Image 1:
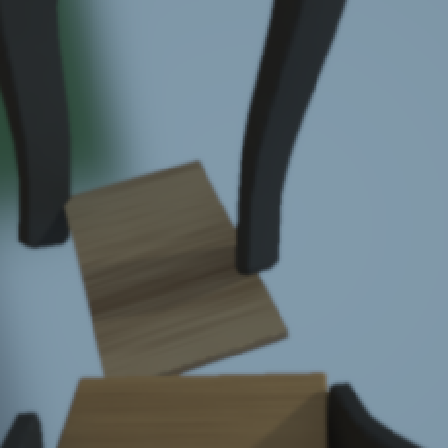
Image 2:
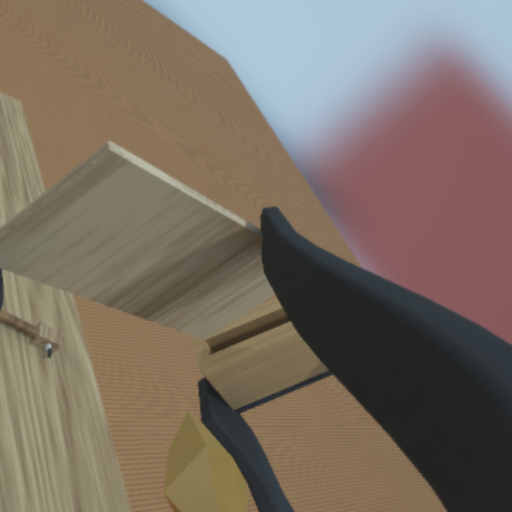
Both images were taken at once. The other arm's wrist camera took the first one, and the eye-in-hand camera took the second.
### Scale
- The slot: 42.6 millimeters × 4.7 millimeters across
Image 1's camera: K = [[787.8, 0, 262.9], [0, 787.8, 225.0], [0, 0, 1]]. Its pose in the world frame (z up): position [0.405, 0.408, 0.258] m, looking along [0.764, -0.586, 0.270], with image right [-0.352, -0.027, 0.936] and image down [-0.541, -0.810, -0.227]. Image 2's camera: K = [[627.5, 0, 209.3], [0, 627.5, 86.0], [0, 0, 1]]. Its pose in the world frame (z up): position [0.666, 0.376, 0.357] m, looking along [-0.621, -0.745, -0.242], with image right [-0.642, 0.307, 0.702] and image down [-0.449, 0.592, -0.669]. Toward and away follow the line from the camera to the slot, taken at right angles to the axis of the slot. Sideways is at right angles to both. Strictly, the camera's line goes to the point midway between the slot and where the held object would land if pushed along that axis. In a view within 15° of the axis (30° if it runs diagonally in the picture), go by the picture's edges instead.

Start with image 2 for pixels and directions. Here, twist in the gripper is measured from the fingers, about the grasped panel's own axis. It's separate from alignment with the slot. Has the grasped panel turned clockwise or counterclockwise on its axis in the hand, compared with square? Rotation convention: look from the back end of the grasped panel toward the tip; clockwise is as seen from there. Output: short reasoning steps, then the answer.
Across its tip, its midline runs from (202,335) to (315,264)
Square in the fingers, that would run from (201,327) to (318,271)
So it's rolled about 7° counterclockwise
So: counterclockwise
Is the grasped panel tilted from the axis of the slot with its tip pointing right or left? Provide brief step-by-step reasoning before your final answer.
Tip at (257,301)
50 mm back along its center line: (132,244)
If it were straight, that would be at (200,200)
The difference has a component of 82.4 px left
At about 4.47 px/mm, that's 82.4 / 4.47 = 18.4 mm
Its back end leans asin(18.4 / 50) = 22° that way, so its tip points right
So: right
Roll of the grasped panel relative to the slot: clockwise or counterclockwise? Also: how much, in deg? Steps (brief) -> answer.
Across its tip, its midline runs from (202,335) to (315,264)
Matched to the slot, that would run from (203,338) to (314,261)
So it's rolled about 2° clockwise
So: clockwise, 2°
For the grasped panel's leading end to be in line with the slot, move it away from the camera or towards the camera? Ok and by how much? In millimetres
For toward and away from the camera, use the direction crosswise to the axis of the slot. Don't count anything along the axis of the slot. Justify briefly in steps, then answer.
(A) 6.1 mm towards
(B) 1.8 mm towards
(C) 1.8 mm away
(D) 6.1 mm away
Image 2: tip at (257,301), slot at (275,319)
Image 1: tip at (200,363), slot at (204,395)
Let g be the gap along the axis, d the offset away from image 2's camera, and s the offset to the right in image 2
s ≈ -2.0 mm
In image 2 it looks 6.4 mm out along the axis: 0.46 g + 0.89 d + 0.01 s = 6.4
In image 1 it looks 6.5 mm out along the axis: 0.75 g - 0.66 d + 0.06 s = 6.5
Solving: g = 10.4 mm, d = 1.8 mm
So: B
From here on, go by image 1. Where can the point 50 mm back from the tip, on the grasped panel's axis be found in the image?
(152,233)
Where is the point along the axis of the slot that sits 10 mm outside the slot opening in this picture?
(210,359)
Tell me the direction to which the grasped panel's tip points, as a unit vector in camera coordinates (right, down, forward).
[0.32, 0.55, -0.77]
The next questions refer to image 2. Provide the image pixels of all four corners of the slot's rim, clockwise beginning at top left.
(204,340), (340,283), (347,297), (208,355)
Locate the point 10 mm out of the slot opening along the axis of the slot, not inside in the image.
(266,303)
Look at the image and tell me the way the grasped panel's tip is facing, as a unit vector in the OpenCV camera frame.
[0.62, 0.47, 0.63]
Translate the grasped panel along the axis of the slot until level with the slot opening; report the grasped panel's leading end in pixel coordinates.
(266,317)
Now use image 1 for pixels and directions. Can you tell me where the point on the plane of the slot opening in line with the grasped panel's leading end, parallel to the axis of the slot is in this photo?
(194,400)
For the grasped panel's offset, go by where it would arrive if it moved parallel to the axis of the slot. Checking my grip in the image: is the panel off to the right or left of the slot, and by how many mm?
Left, 1.8 mm
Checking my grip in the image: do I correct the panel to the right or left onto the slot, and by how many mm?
Right, 1.8 mm
